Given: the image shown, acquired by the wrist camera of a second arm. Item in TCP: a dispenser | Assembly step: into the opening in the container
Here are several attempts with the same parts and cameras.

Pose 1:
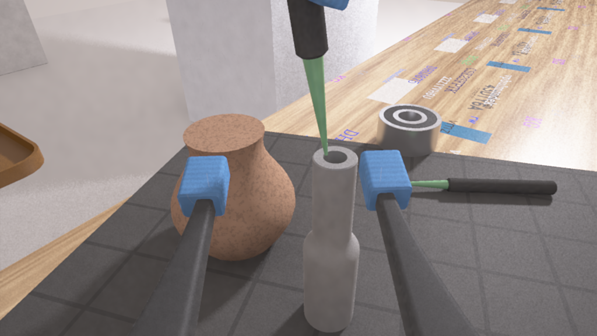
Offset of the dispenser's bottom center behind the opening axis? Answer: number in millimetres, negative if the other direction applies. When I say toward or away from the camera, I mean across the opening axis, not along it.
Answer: -2.4
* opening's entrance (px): [335, 157]

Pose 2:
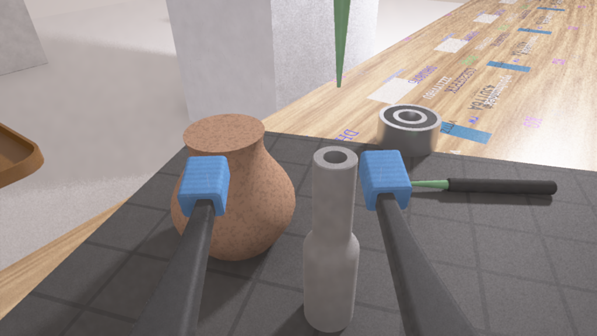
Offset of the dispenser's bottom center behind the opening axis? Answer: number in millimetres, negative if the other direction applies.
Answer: 0.3
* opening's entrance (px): [335, 157]

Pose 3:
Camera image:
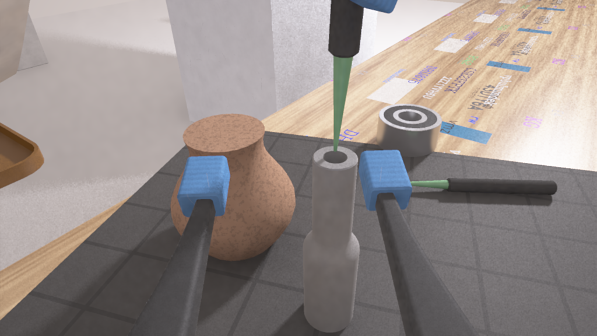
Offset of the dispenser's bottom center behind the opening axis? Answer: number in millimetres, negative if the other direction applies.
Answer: 3.8
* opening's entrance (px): [335, 157]

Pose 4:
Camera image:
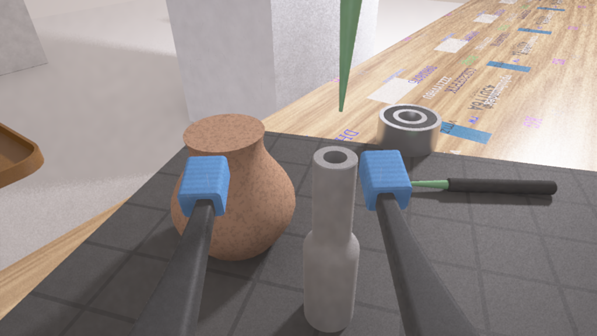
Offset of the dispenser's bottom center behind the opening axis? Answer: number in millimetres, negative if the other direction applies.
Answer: -1.3
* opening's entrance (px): [335, 157]

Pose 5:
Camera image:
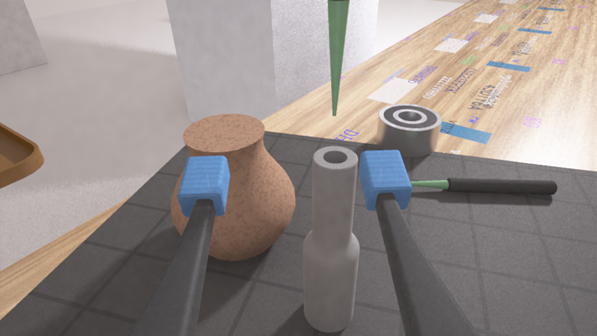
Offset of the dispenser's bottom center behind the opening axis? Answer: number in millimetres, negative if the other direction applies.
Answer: 0.1
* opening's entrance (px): [335, 157]

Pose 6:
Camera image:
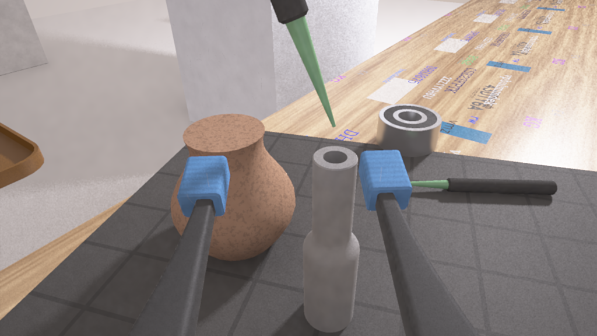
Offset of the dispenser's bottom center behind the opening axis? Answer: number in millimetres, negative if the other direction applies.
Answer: -1.0
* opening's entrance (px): [335, 157]

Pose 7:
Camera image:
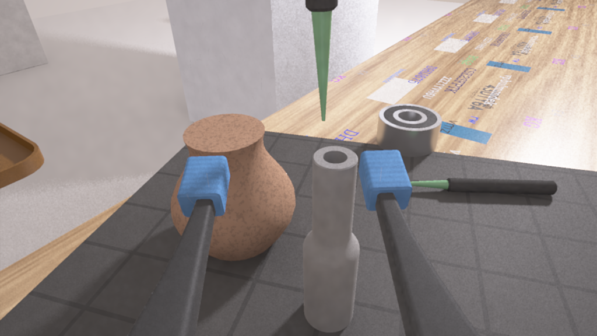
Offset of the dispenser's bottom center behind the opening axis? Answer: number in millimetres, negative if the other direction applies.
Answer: 3.8
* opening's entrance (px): [335, 157]

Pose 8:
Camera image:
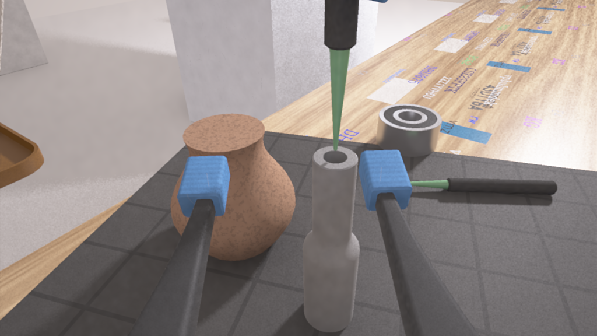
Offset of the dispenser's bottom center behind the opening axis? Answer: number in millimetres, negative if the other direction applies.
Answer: 0.0
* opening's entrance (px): [335, 157]
